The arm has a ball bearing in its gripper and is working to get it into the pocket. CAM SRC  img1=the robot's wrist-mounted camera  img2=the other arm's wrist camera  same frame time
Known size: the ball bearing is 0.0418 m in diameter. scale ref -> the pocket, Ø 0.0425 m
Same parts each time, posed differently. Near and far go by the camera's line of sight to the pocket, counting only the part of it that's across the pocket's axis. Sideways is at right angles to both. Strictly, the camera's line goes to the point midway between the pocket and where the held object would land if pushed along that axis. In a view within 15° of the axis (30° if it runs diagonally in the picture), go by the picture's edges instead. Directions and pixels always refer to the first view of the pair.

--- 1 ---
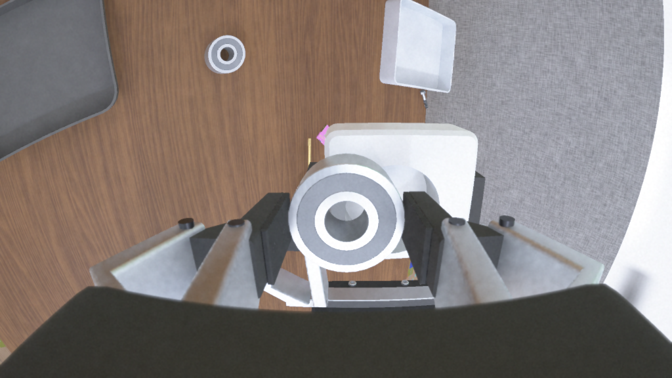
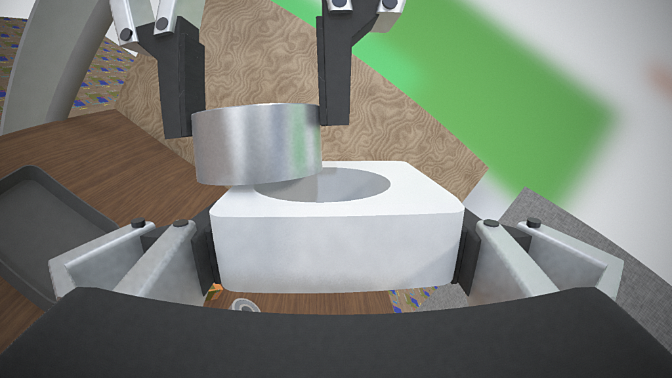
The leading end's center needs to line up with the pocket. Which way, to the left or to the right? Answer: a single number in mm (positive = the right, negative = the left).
18.2
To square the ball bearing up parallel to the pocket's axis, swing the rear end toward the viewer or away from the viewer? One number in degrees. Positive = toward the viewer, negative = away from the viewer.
-4
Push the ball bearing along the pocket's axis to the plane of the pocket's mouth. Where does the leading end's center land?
x=346, y=201

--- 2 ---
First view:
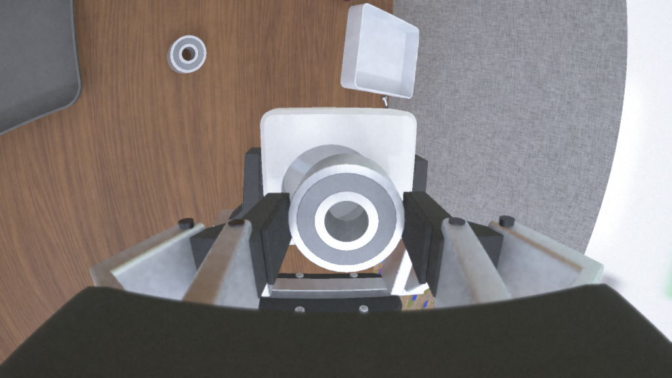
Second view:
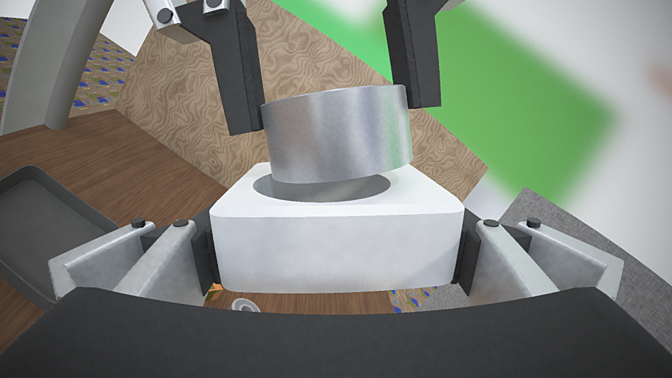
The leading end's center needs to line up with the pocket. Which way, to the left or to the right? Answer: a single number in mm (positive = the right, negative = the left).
-5.0
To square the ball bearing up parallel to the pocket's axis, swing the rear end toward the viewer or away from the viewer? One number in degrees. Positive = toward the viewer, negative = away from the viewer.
-4
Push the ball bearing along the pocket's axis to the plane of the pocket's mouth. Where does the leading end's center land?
x=344, y=198

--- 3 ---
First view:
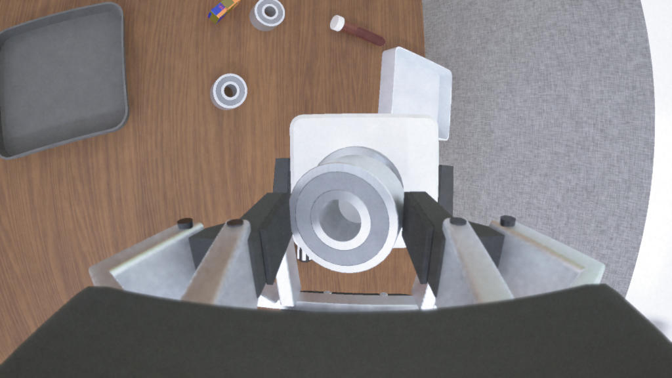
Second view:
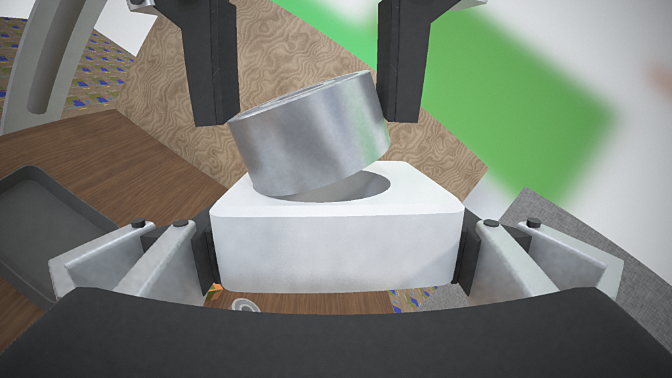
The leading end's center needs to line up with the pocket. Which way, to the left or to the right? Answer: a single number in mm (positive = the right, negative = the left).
0.1
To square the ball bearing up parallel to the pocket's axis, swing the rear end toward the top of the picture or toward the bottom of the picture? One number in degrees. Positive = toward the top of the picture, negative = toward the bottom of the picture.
7
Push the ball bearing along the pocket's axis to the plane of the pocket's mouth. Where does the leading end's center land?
x=355, y=202

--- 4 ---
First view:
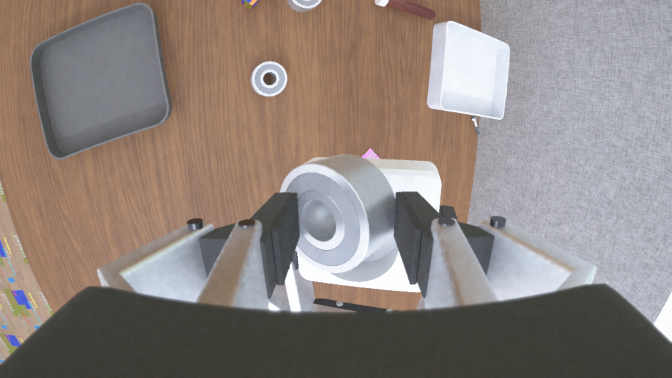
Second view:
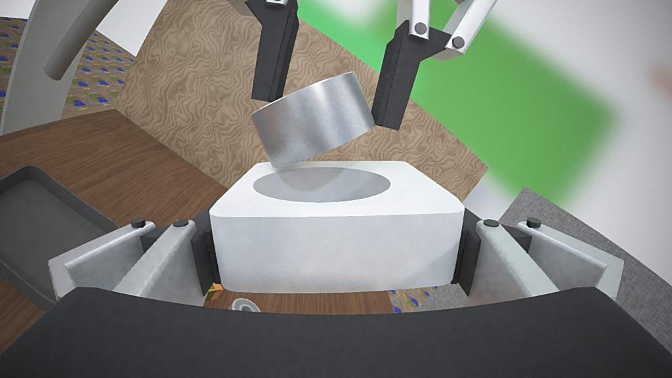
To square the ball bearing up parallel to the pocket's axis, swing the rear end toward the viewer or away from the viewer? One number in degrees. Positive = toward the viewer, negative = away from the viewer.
10
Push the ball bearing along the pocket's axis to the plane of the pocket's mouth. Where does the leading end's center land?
x=354, y=197

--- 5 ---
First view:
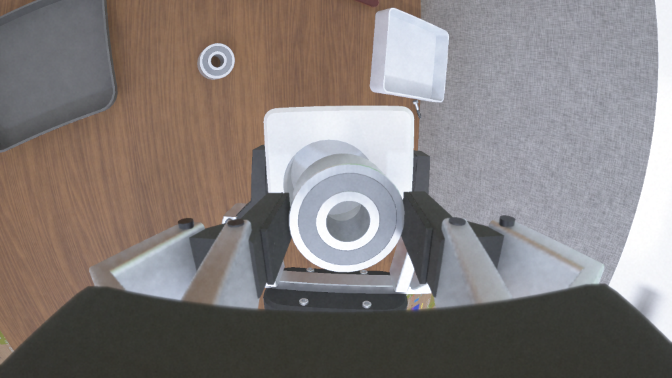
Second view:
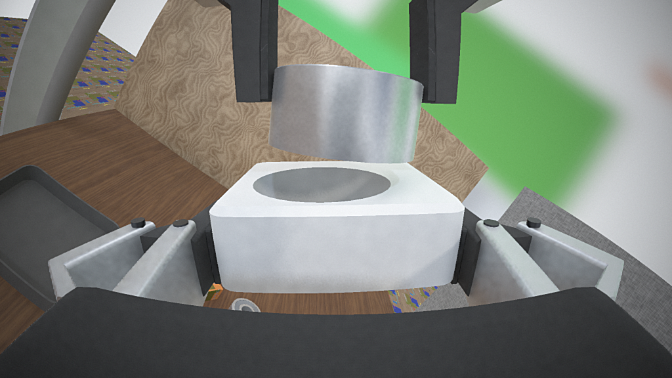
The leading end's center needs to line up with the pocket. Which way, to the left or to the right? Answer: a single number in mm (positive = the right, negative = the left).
-6.2
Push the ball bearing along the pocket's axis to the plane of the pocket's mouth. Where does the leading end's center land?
x=342, y=195
